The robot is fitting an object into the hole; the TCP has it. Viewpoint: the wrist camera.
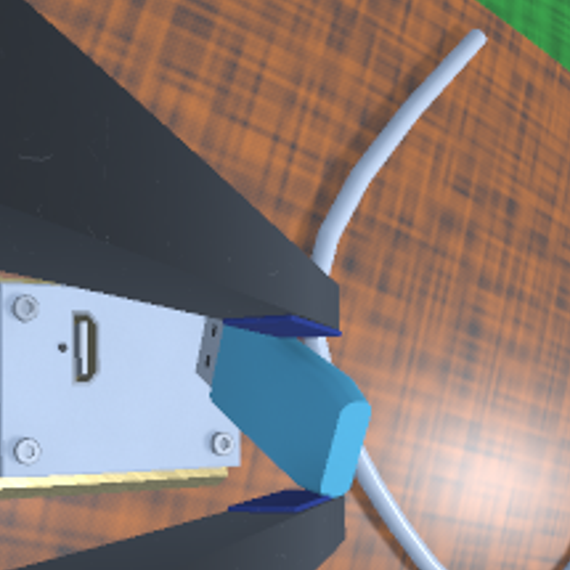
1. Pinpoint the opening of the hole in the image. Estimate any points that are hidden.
[85, 348]
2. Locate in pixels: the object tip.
[211, 338]
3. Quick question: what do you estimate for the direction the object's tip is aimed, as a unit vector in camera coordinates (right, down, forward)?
[-0.55, -0.42, 0.73]
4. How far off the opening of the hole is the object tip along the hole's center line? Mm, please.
32 mm
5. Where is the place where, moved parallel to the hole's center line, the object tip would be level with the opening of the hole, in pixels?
[142, 351]
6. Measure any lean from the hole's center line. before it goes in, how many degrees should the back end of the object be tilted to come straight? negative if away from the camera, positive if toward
-6°
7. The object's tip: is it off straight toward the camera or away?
Away, by 6°.
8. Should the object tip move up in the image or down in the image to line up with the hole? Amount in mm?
3 mm up
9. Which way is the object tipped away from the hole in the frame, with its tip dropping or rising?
rising
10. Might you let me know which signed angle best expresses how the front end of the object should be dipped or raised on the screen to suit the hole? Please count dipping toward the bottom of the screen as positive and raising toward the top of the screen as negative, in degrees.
+26°
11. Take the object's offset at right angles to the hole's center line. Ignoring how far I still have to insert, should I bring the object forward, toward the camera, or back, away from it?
I should bring it forward.
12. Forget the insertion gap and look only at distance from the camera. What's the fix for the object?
Move it toward the camera.
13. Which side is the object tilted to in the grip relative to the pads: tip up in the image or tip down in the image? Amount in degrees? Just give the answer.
26° up
